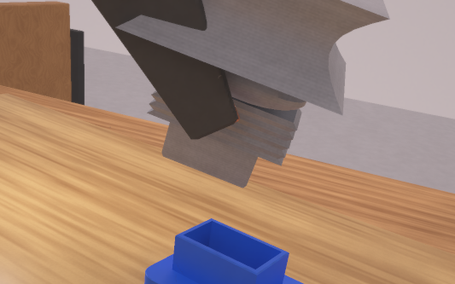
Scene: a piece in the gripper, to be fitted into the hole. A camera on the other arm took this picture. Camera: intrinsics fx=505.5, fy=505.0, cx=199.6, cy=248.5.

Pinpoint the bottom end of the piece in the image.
(208, 163)

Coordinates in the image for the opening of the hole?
(232, 243)

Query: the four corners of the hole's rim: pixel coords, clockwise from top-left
(183, 234), (212, 220), (282, 251), (255, 269)

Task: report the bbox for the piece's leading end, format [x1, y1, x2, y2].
[162, 140, 250, 188]

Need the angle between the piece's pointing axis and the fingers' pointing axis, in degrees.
44 deg

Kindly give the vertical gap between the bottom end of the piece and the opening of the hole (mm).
24.1 mm

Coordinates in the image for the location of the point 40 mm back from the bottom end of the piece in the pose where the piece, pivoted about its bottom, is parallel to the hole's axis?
(224, 28)

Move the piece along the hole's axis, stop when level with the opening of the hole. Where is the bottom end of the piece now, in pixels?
(200, 229)

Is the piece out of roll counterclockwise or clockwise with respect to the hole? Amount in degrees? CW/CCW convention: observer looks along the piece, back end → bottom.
counterclockwise, 25 deg

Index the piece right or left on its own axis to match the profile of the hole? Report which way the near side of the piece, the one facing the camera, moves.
left

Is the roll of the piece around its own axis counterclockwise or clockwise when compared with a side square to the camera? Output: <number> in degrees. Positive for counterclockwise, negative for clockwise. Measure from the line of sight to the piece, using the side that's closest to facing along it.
-6

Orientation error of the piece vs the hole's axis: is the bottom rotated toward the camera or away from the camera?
away

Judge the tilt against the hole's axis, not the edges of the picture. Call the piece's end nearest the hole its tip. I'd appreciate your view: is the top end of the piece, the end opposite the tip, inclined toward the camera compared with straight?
Yes

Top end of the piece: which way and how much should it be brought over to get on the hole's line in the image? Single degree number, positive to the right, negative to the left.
-11°

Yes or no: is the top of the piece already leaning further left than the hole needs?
no

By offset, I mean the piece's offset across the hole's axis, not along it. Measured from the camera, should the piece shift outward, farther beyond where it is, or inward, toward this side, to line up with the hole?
Inward

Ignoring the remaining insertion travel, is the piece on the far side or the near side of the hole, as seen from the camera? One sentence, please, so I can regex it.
It is on the far side.
